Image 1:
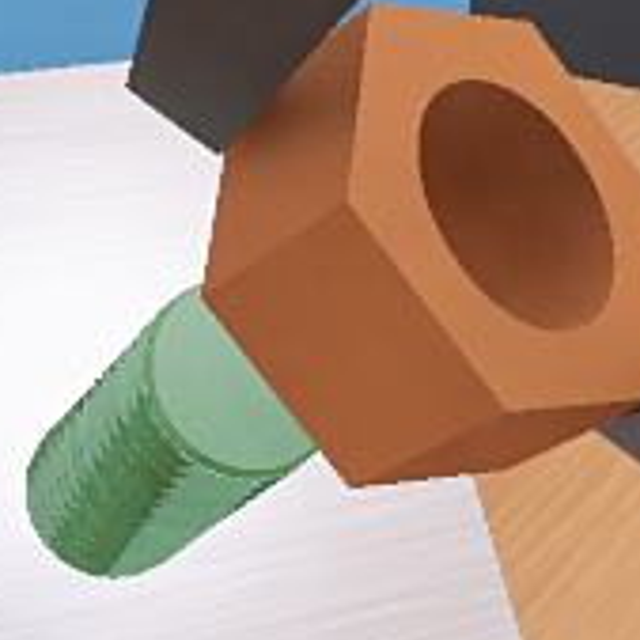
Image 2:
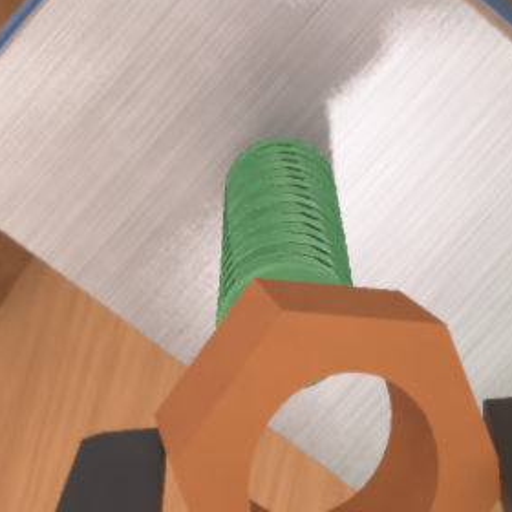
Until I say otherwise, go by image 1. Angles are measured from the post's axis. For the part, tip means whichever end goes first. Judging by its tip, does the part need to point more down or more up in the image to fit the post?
up

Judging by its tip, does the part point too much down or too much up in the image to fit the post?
down

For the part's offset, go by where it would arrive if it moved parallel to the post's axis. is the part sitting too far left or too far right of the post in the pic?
too far right

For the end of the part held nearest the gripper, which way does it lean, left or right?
right

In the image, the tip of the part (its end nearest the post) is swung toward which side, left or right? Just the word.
left

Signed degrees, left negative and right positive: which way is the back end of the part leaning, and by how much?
+18°
